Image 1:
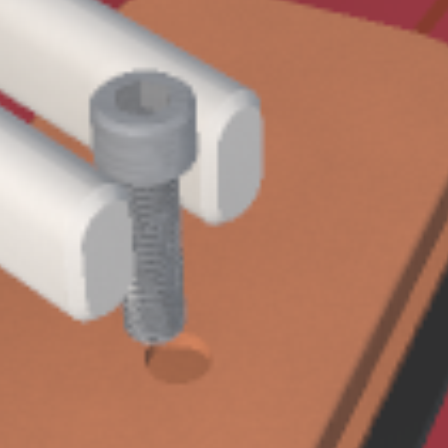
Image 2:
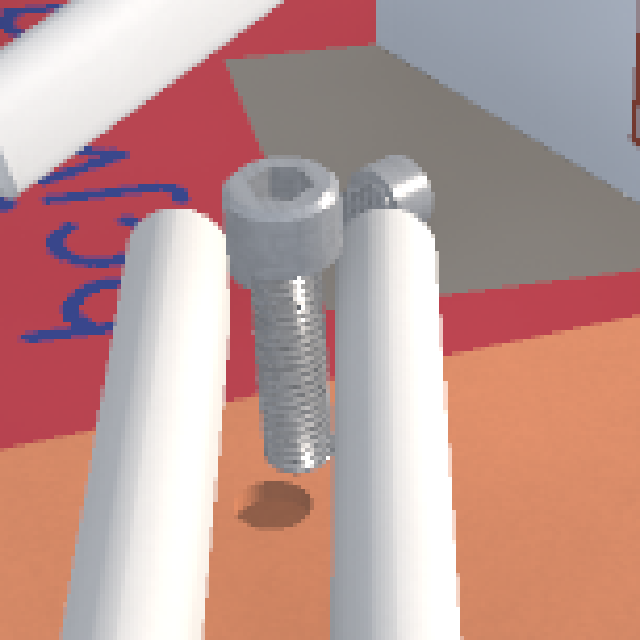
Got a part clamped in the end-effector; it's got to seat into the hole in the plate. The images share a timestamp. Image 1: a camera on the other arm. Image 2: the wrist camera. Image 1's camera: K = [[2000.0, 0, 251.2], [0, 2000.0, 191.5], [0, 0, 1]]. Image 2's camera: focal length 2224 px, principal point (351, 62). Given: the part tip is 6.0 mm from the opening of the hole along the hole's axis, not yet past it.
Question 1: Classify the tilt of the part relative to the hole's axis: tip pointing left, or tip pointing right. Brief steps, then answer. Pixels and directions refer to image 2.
Tip at (298, 452)
20 mm back along its center line: (284, 255)
If it were straight, that would be at (295, 248)
The difference has a component of 11.1 px left
At about 12.48 px/mm, that's 11.1 / 12.48 = 0.9 mm
Its tail end leans asin(0.9 / 20) = 3° that way, so its tip points right
=> Right
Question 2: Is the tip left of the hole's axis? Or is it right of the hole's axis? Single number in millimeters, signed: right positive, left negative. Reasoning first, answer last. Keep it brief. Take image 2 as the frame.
Tip at (298, 452), hole at (273, 504)
Gap along the axis ≈ 6.0 mm
Pushed straight in, it lands at (299, 510)
Its miss has a component of 25.9 px right
Scale that way ≈ 11.68 px/mm
Offset = 25.9 / 11.68 = 2.2 mm
=> +2.2
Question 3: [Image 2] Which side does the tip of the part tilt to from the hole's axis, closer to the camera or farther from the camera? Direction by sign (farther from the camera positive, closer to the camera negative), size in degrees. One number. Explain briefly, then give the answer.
If it were straight, the part would be seen about 54° from end-on
It's seen about 51° from end-on
Its tail end leans 54 - 51 = 3° closer to the camera, so its tip points farther from the camera
=> +3
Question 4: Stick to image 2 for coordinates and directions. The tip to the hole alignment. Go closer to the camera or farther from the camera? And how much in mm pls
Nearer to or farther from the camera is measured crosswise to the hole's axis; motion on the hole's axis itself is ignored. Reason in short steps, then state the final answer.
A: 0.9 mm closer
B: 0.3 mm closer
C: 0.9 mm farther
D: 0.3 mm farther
Image 2: tip at (298, 452), hole at (273, 504)
Image 1: tip at (154, 324), hole at (178, 358)
Let g be the gap along the axis, d the offset away from image 2's camera, and s the offset to the right in image 2
s ≈ 2.2 mm
In image 2 it looks 4.2 mm out along the axis: 0.79 g + 0.61 d = 4.2
In image 1 it looks 3.3 mm out along the axis: 0.67 g - 0.51 d - 0.54 s = 3.3
Solving: g = 6.0 mm, d = -0.9 mm
=> C
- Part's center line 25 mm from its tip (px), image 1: (143, 114)
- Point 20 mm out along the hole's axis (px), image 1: (172, 209)
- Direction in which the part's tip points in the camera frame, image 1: [0.01, 0.77, 0.63]
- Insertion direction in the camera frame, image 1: [0.00, 0.73, 0.68]
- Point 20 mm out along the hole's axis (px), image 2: (269, 307)
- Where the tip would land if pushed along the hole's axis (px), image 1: (156, 367)
